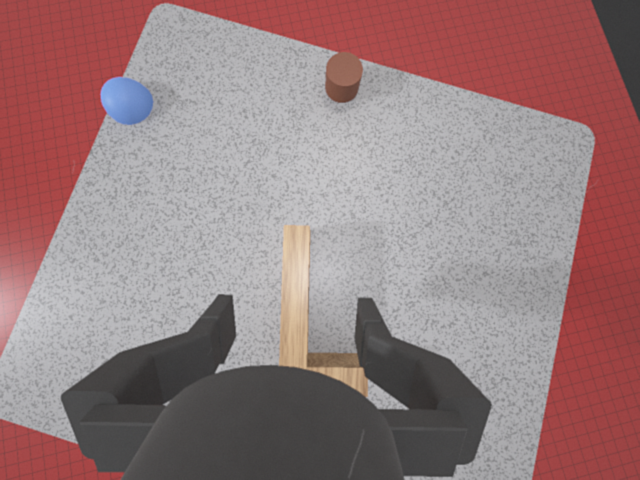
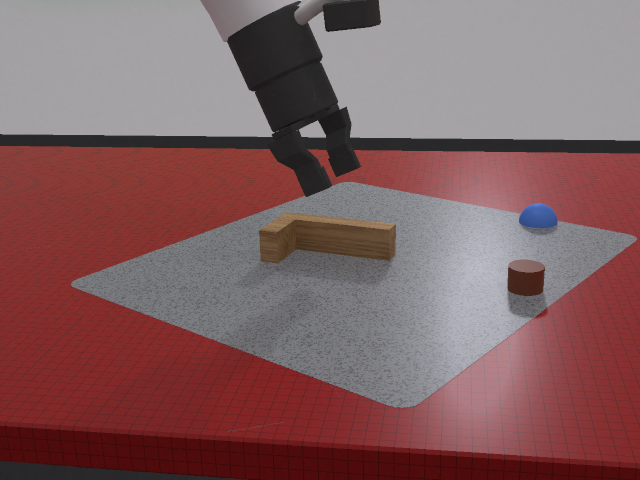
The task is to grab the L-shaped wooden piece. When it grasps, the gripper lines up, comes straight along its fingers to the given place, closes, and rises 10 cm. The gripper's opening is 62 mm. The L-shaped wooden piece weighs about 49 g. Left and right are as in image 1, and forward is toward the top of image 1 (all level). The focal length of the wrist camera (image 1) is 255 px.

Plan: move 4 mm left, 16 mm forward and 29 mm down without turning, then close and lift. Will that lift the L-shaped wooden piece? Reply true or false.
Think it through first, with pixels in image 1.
Open fingertips: [244, 282] and [342, 284]
Their height above the table: 40 mm
Way in: clear.
Between the pads: nothing. They close 6 mm short of it.
Answer: false
